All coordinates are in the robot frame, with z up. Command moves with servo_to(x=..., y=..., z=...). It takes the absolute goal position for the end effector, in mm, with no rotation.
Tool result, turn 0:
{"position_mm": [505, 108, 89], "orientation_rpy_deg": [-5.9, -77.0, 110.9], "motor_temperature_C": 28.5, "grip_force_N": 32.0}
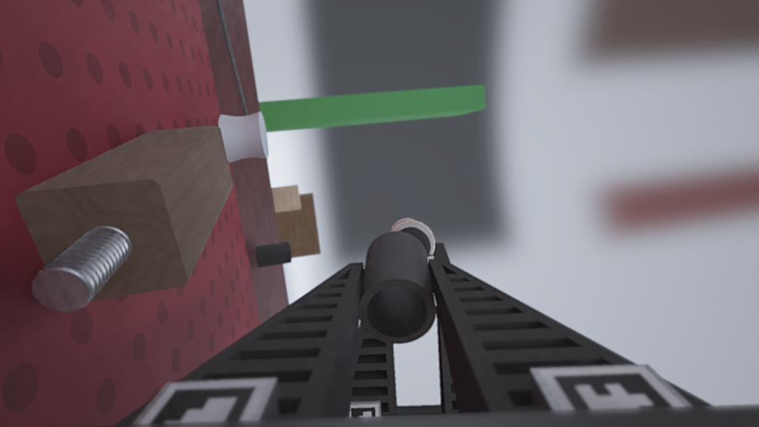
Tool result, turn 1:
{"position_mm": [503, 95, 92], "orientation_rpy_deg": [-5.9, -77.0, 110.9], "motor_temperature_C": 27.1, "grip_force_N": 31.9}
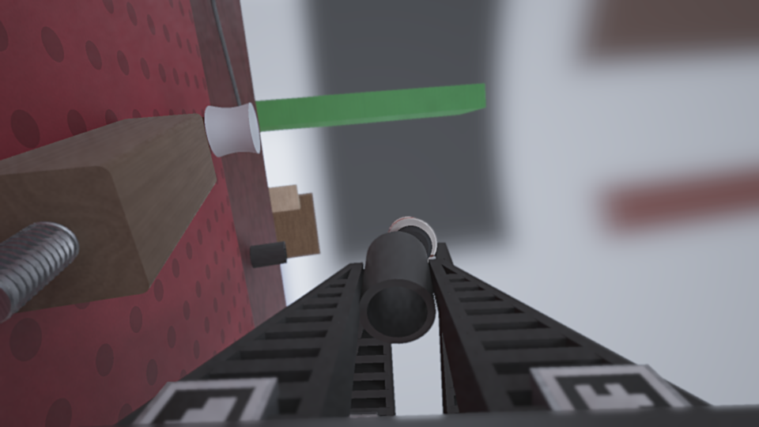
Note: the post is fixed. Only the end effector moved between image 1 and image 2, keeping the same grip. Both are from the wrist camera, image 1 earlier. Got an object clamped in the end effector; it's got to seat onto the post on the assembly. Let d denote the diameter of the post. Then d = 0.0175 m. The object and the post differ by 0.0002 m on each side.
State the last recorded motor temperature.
27.1 C
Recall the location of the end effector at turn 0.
[505, 108, 89]
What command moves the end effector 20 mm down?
servo_to(x=503, y=95, z=72)
